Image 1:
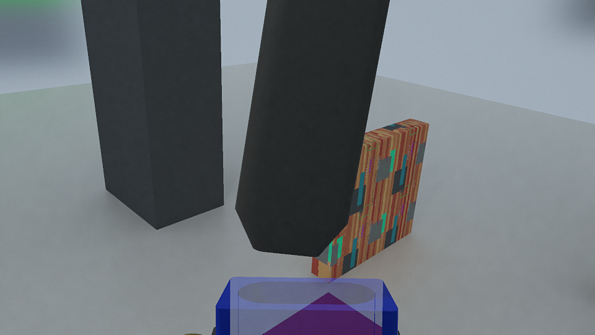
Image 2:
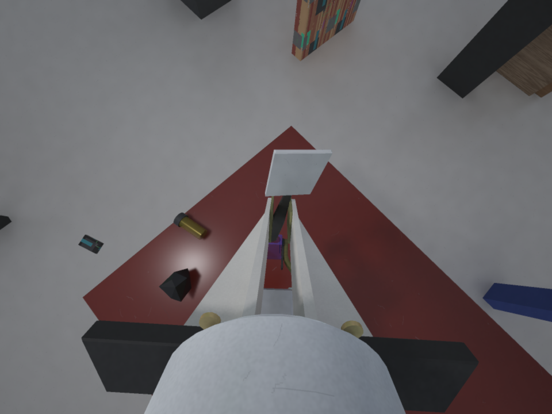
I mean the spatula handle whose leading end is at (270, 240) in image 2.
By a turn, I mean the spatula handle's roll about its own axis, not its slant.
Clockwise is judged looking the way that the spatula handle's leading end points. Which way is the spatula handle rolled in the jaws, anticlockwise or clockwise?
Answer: Anticlockwise

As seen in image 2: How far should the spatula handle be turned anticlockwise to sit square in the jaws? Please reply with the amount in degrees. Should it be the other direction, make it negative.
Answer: -12
